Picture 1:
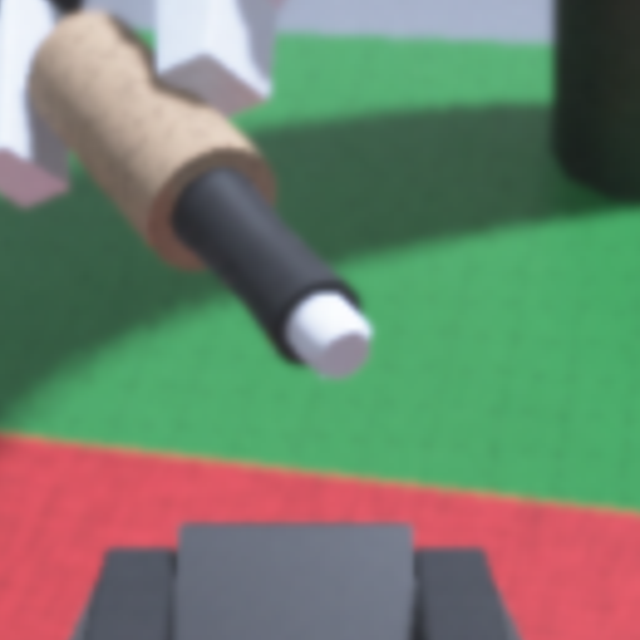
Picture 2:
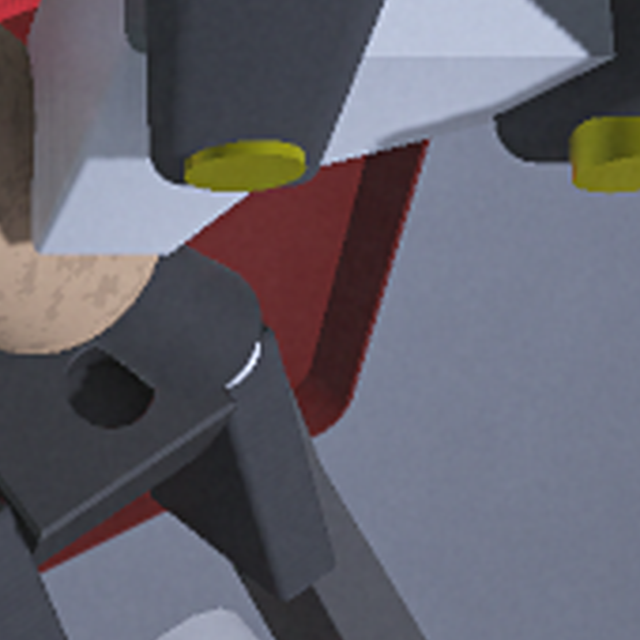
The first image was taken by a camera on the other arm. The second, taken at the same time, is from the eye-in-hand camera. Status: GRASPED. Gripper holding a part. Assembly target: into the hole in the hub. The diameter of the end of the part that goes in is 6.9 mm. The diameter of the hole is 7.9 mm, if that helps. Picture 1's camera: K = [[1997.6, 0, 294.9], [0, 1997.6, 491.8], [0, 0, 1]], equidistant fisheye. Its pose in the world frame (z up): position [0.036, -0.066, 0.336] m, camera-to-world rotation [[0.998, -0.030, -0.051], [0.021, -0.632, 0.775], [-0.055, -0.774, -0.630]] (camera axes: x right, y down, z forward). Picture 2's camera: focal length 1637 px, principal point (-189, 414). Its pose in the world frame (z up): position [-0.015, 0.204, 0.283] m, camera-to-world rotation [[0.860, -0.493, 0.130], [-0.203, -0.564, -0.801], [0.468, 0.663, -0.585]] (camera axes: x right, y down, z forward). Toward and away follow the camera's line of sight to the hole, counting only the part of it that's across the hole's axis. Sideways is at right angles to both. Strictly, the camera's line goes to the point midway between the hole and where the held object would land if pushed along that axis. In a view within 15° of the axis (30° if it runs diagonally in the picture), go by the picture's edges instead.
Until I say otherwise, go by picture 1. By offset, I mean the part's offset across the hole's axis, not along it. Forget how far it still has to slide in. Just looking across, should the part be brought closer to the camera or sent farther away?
farther away
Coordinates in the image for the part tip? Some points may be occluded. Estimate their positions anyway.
(345, 354)
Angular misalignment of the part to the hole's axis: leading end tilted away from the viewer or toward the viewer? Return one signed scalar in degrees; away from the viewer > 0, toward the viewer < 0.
-17.7
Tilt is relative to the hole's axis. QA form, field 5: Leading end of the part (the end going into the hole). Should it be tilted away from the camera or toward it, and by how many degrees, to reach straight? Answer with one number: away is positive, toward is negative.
17.7°
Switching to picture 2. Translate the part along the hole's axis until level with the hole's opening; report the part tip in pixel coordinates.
(174, 423)
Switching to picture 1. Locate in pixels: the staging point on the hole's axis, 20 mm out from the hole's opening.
(319, 389)
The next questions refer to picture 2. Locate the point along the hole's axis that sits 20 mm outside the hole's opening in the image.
(146, 305)
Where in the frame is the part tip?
(222, 349)
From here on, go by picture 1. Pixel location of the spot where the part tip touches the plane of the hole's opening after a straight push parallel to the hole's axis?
(348, 528)
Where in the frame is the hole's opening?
(320, 559)
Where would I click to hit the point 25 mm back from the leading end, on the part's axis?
(233, 231)
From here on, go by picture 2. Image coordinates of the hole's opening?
(109, 384)
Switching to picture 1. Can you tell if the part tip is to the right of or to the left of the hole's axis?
Right
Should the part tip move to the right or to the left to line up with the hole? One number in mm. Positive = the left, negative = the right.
3
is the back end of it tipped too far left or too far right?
left
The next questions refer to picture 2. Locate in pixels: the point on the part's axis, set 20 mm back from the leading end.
(114, 277)
